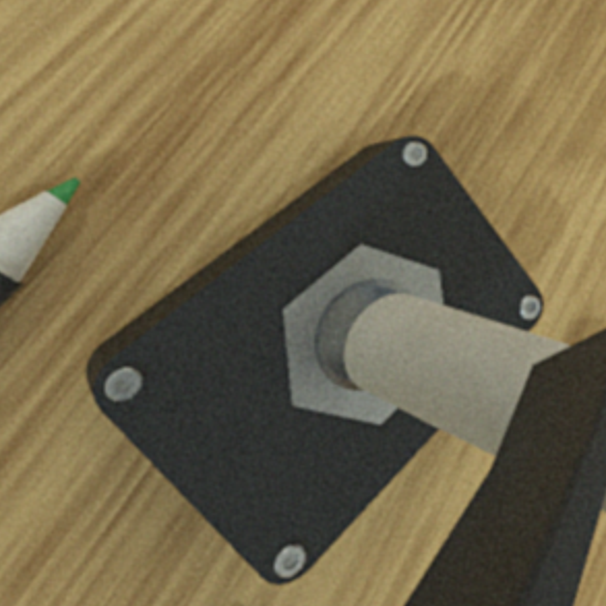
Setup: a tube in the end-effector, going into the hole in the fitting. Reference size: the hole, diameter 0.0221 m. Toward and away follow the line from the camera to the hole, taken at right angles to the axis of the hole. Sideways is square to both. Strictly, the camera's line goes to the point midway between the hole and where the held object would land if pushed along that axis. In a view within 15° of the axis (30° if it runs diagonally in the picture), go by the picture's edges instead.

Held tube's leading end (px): (390, 342)
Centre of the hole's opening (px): (370, 333)
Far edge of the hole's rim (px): (411, 347)
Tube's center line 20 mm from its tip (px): (438, 361)
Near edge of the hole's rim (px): (327, 318)
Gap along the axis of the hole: 11.6 mm
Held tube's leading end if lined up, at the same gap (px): (387, 339)
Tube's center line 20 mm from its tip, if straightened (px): (424, 354)
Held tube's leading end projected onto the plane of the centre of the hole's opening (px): (374, 337)
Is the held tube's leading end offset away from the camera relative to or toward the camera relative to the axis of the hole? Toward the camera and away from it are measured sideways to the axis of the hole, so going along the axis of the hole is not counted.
Away
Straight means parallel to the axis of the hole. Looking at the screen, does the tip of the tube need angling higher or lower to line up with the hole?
Lower
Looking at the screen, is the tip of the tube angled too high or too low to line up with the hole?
Too high
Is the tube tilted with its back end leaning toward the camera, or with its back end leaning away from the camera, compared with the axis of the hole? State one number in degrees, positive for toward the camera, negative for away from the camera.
-11
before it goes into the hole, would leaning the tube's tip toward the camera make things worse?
yes
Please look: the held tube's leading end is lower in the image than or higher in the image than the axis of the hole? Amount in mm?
0.5 mm lower
